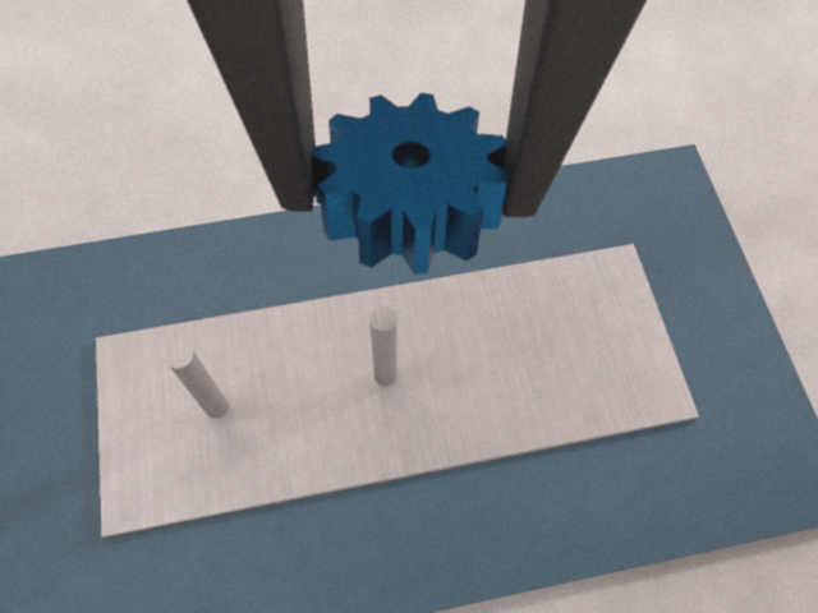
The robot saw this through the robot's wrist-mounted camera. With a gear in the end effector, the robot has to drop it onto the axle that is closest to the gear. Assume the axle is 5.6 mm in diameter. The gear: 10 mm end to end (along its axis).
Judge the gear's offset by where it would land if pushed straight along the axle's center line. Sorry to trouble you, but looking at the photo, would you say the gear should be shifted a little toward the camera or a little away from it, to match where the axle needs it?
toward
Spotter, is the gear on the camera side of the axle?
No
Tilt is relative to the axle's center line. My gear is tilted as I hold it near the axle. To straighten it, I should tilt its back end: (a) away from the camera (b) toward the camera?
b
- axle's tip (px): (383, 318)
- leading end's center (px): (409, 201)
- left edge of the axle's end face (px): (369, 318)
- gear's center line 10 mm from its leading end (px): (411, 155)
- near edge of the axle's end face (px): (383, 331)
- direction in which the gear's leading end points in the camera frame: [-0.02, 0.60, 0.80]
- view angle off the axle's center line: 24°
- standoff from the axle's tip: 34.7 mm
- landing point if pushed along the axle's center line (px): (406, 294)
